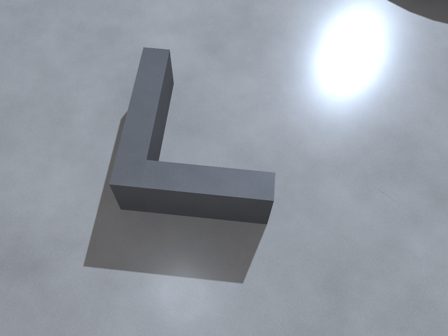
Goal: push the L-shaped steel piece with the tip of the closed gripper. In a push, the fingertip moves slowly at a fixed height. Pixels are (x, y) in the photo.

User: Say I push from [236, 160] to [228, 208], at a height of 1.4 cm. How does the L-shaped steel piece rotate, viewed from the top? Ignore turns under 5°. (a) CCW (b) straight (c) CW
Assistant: c
